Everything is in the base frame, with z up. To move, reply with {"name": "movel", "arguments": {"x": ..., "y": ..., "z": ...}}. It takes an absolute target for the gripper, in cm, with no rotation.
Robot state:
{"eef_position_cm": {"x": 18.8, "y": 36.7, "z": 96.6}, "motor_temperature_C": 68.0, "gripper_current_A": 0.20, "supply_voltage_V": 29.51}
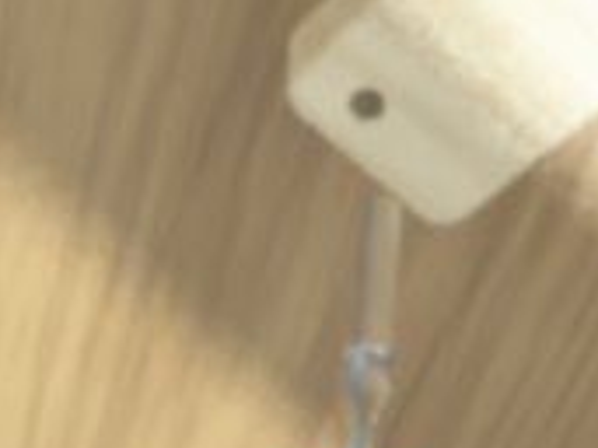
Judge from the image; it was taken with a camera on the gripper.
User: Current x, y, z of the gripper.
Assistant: {"x": 18.8, "y": 36.7, "z": 96.6}
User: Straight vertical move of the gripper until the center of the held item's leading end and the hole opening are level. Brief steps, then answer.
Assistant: Now at {"x": 18.8, "y": 36.7, "z": 96.6}
Move by {"x": 0.0, "y": 0.0, "z": -4.1}
x: 18.8 + 0.0 = 18.8
y: 36.7 + 0.0 = 36.7
z: 96.6 - 4.1 = 92.5
Answer: {"name": "movel", "arguments": {"x": 18.8, "y": 36.7, "z": 92.5}}
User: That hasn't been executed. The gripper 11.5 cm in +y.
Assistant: {"name": "movel", "arguments": {"x": 18.8, "y": 48.2, "z": 96.6}}
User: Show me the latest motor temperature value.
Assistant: 68.0 C
